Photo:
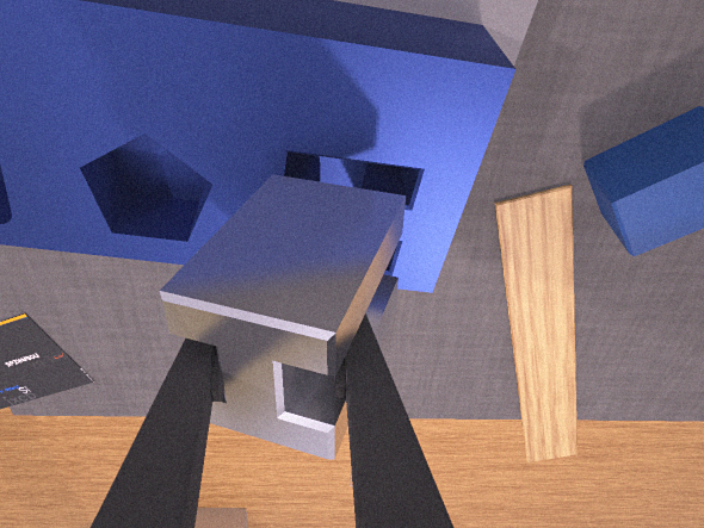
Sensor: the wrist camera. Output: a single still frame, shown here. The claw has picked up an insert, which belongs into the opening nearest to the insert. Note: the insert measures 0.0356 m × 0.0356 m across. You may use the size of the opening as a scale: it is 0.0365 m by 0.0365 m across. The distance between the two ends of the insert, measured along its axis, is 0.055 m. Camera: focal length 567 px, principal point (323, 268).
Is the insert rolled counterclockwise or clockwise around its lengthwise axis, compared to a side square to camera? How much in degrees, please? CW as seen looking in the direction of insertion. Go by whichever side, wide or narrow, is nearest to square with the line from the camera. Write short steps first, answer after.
Across its tip, its midline runs from (281, 230) to (397, 252)
Square to the camera, that would run from (286, 209) to (389, 273)
So it's rolled about 26° counterclockwise
So: 26° counterclockwise
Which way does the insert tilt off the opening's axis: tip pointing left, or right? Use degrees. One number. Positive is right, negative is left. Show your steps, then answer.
Tip at (337, 241)
50 mm back along its center line: (259, 365)
If it were straight, that would be at (345, 387)
The difference has a component of 84.2 px left
At about 4.87 px/mm, that's 84.2 / 4.87 = 17.3 mm
Its tail end leans asin(17.3 / 50) = 20° that way, so its tip points right
So: 20
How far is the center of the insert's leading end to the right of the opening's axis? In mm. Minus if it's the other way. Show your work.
Tip at (337, 241), opening at (342, 218)
Gap along the axis ≈ 11.6 mm
Pushed straight in, it lands at (336, 217)
Its miss has a component of 6.0 px left
Scale that way ≈ 3.47 px/mm
Offset = 6.0 / 3.47 = 1.7 mm
So: -1.7
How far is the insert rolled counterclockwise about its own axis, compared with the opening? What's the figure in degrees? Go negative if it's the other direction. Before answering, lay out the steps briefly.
Across its tip, its midline runs from (281, 230) to (397, 252)
Matched to the opening, that would run from (282, 222) to (395, 261)
So it's rolled about 10° counterclockwise
So: 10
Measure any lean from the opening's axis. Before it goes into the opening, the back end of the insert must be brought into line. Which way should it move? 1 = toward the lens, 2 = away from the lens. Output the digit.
2
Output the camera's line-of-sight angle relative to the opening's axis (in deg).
35
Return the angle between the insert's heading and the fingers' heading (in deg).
22
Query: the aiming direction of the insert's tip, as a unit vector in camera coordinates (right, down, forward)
[0.34, -0.55, 0.77]
